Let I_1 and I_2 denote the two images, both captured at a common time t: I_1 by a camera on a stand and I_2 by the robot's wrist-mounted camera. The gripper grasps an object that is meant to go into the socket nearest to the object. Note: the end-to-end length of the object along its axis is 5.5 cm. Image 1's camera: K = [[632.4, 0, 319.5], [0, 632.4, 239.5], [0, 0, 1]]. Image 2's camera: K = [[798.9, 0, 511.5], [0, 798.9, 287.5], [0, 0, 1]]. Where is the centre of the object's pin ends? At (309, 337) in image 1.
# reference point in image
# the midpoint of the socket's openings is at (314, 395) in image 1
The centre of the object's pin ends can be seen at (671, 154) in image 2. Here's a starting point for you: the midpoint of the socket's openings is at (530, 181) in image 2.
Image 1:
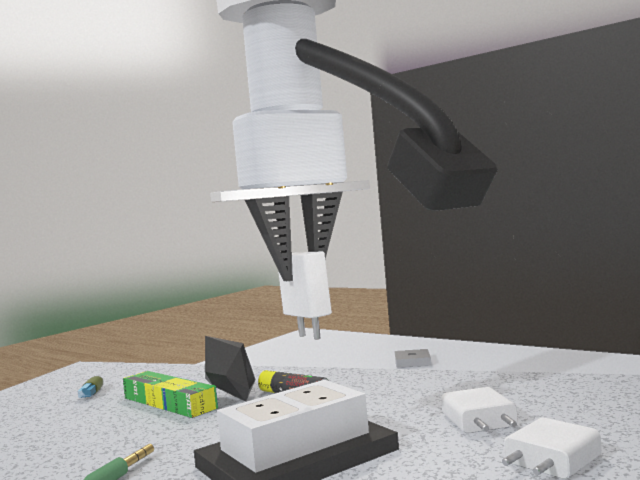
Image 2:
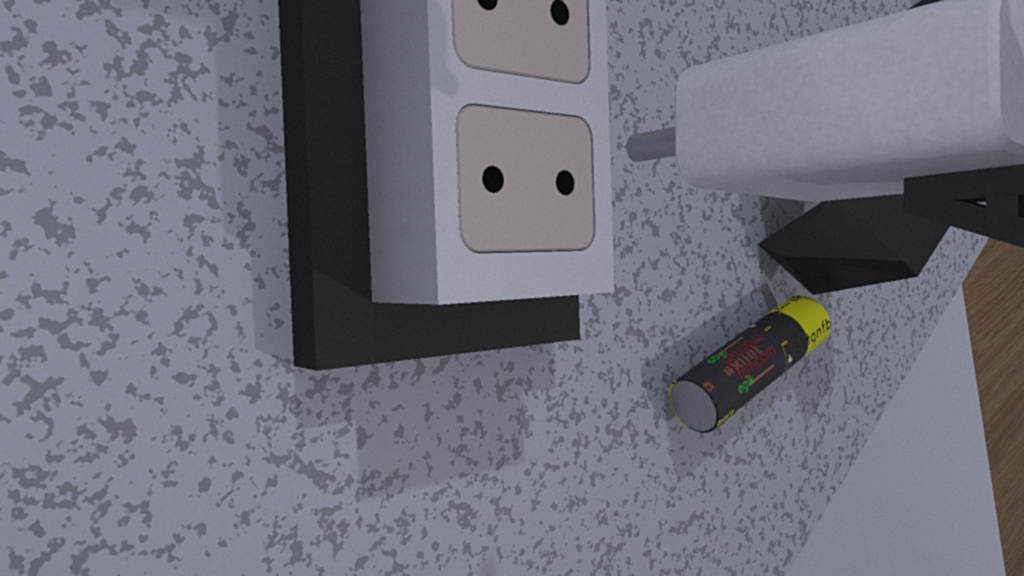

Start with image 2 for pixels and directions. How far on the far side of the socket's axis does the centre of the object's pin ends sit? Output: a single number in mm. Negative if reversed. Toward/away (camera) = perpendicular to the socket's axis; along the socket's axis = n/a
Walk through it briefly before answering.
Image 2: leading end at (671, 154), socket at (530, 181)
Image 1: leading end at (309, 337), socket at (314, 395)
Let g be the gap along the axis, d the offset away from image 2's camera, and s the offset downward in image 2
s ≈ -0.7 mm
In image 2 it looks 23.5 mm out along the axis: 0.64 g + 0.76 d = 23.5
In image 1 it looks 35.8 mm out along the axis: 0.95 g + 0.23 d + 0.2 s = 35.8
Solving: g = 38.1 mm, d = -1.2 mm
Answer: -1.2

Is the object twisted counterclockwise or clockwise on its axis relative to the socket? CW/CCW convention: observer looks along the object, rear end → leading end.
Clockwise

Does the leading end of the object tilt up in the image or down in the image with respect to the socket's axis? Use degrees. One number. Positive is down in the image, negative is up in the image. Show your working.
Leading end at (671, 154)
50 mm back along its center line: (1012, 98)
If it were straight, that would be at (1005, 100)
The difference has a component of 1.1 px up in the image
At about 8.68 px/mm, that's 1.1 / 8.68 = 0.1 mm
Its rear end leans asin(0.1 / 50) = 0° that way
Answer: 0

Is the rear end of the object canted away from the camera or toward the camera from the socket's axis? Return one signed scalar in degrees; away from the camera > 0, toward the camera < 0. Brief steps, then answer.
If it were straight, the object would be seen about 50° from end-on
It's seen about 53° from end-on
Its rear end leans 53 - 50 = 3° away from the camera, so its leading end points toward the camera
Answer: 3

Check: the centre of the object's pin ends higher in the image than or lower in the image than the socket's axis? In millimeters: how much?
Higher, 0.7 mm

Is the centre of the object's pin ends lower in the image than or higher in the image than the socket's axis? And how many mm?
Higher, 0.7 mm
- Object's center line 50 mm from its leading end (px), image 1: (300, 260)
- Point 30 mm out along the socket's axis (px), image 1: (310, 349)
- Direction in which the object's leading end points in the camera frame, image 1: [0.12, 0.99, 0.03]
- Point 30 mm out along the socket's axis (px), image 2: (640, 163)
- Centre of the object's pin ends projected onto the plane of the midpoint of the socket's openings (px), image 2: (525, 178)
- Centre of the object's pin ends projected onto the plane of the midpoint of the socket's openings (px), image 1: (315, 395)
